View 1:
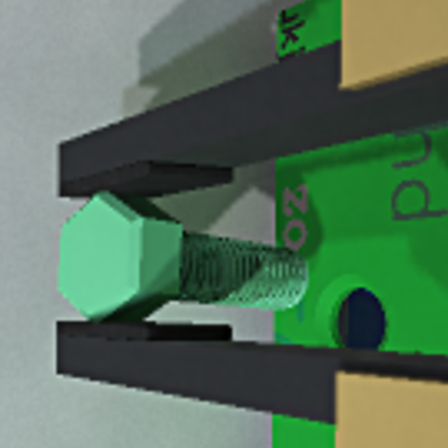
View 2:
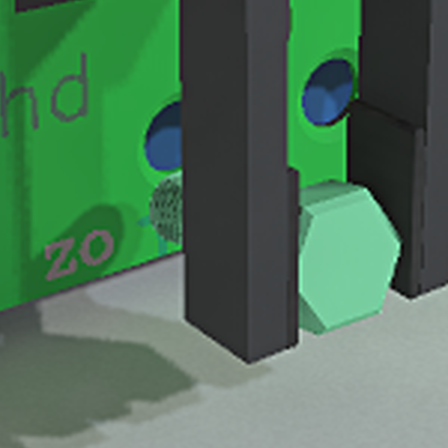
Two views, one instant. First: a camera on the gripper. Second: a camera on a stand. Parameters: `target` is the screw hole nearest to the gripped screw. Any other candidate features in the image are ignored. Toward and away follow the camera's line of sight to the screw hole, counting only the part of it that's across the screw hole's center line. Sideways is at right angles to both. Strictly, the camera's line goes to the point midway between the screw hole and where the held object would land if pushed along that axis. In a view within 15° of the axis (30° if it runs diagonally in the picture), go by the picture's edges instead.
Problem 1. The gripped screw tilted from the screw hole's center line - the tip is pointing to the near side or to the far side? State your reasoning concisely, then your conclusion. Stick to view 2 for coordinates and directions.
If it were straight, the gripped screw would be seen about 41° from end-on
It's seen about 32° from end-on
Its back end leans 41 - 32 = 9° to the near side, so its tip points to the far side
=> Far side
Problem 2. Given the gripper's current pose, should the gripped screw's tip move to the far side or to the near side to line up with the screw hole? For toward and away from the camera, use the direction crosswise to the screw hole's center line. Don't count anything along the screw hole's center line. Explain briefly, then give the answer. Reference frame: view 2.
View 2: tip at (179, 206), screw hole at (182, 140)
View 1: tip at (282, 278), screw hole at (349, 322)
Let g be the gap along the axis, d the offset away from view 2's camera, and s the offset downward in view 2
s ≈ 8.0 mm
In view 2 it looks 4.0 mm out along the axis: 0.65 g + 0.76 d - 0.02 s = 4.0
In view 1 it looks -6.9 mm across the axis (down is positive): 0.75 d - 0.66 s = -6.9
Solving: g = 8.9 mm, d = -2.2 mm
=> Far side
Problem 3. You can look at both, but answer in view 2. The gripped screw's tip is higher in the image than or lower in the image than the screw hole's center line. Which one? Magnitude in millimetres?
Lower, 8.0 mm
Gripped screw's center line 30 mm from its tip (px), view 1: (143, 262)
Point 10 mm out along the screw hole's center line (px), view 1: (299, 323)
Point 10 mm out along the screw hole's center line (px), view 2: (224, 163)
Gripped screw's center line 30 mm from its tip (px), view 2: (303, 248)
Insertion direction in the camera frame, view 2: [-0.65, -0.27, 0.71]
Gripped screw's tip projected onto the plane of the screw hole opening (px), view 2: (142, 183)
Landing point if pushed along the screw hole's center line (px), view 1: (327, 279)
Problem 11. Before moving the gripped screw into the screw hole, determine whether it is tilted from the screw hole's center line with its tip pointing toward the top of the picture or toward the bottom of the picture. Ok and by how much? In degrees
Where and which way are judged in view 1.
Down, 3 degrees
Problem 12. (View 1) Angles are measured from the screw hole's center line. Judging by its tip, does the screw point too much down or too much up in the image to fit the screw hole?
down
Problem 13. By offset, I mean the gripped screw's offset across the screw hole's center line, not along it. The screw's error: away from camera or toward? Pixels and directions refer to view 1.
Away from the camera.
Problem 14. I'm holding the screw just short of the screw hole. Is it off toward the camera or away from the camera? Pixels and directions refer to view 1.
It's off away from the camera.
